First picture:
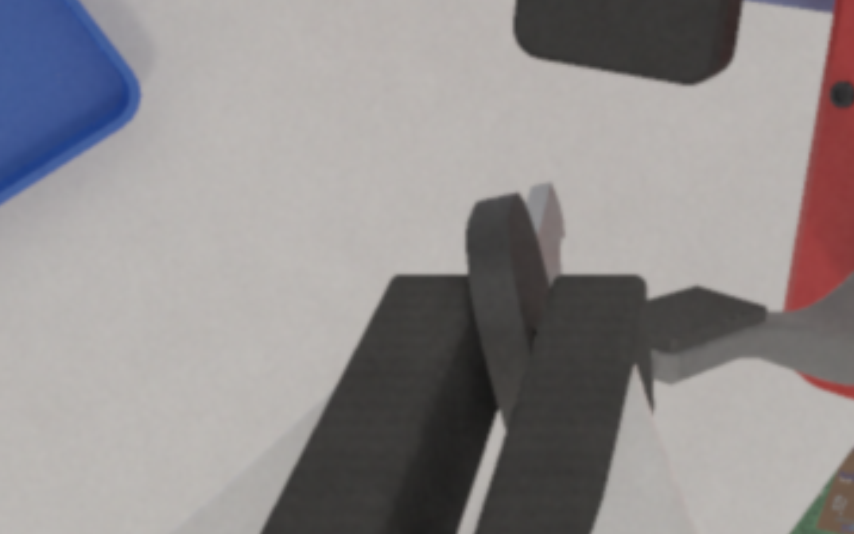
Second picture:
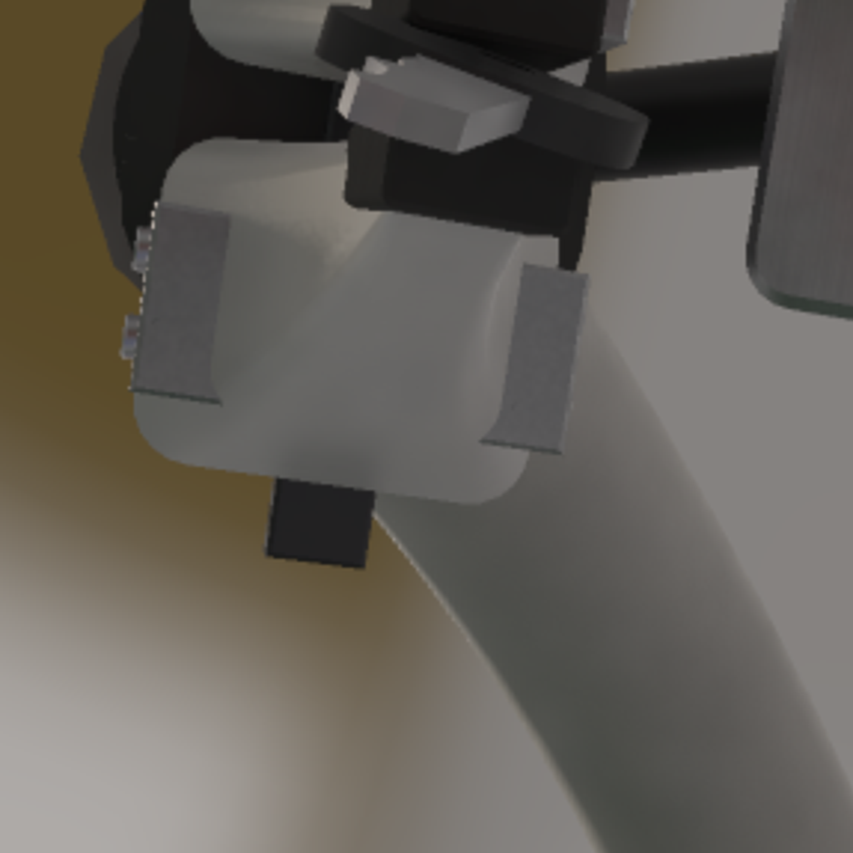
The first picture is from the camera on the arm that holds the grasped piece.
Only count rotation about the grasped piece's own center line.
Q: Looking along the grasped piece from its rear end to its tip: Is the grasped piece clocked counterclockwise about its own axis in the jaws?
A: yes
